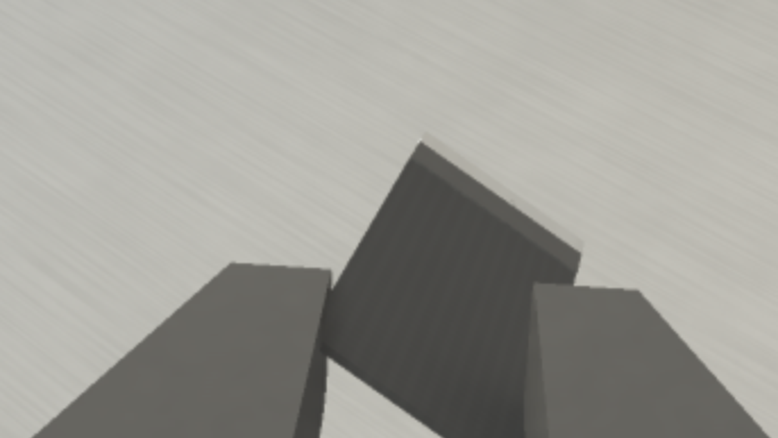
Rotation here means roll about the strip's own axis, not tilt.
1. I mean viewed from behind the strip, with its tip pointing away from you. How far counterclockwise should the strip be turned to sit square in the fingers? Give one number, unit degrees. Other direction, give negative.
+31
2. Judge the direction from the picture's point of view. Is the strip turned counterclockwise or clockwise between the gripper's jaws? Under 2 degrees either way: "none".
clockwise
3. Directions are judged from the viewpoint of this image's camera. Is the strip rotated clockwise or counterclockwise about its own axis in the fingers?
clockwise
